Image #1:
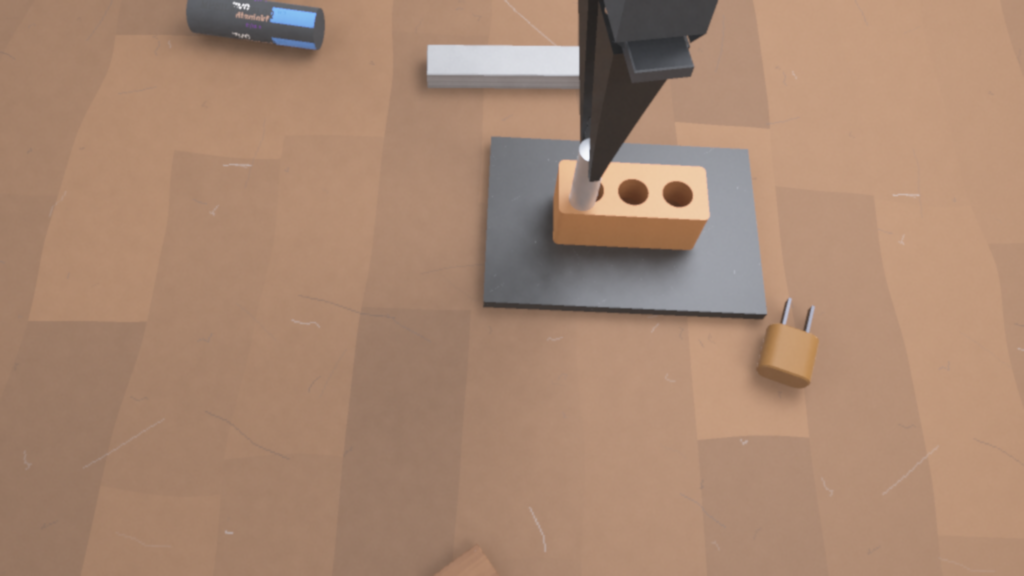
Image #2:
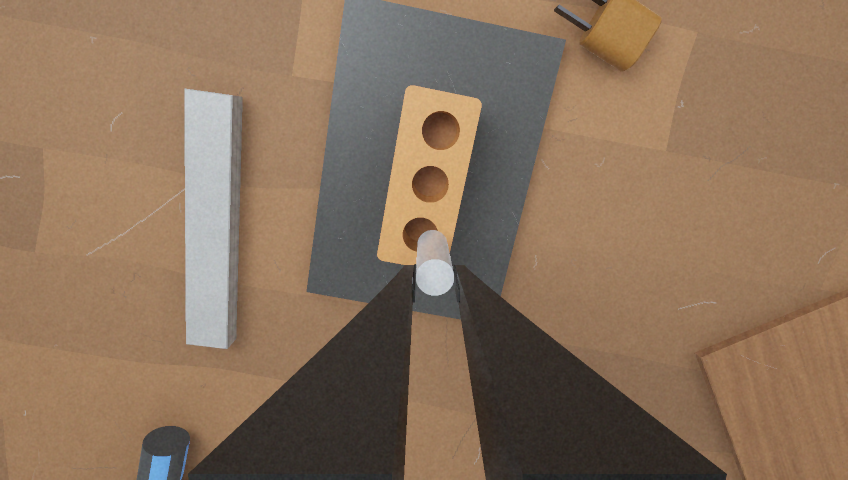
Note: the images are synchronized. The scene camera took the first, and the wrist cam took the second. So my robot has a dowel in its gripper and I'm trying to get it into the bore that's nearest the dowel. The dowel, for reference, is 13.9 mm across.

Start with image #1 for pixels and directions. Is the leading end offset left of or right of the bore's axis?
Left

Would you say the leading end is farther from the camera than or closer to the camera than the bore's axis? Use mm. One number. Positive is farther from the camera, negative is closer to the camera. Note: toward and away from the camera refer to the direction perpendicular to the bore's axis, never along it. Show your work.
Image #1: leading end at [582, 199], bore at [588, 189]
Image #2: leading end at [432, 244], bore at [420, 234]
Let g be the gap along the axis, d the offset away from image #1's camera, and s the offset to the right in image #1
s ≈ -2.0 mm
In image #1 it looks -5.7 mm out along the axis: 0.55 g + 0.84 d = -5.7
In image #2 it looks 5.7 mm across the axis (right is positive): -0.93 d + 0.36 s = 5.7
Solving: g = 0.2 mm, d = -6.9 mm
=> -6.9
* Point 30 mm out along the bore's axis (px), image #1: [596, 157]
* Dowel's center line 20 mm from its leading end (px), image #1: [587, 178]
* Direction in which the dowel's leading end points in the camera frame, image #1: [-0.05, 0.43, 0.90]
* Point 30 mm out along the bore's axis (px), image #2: [419, 253]
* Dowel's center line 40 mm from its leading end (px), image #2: [434, 273]
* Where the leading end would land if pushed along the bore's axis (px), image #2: [432, 244]
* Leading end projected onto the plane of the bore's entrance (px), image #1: [582, 199]

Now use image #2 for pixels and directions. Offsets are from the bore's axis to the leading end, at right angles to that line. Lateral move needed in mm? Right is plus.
-5.5 mm

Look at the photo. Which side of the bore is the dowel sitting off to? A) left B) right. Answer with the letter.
B
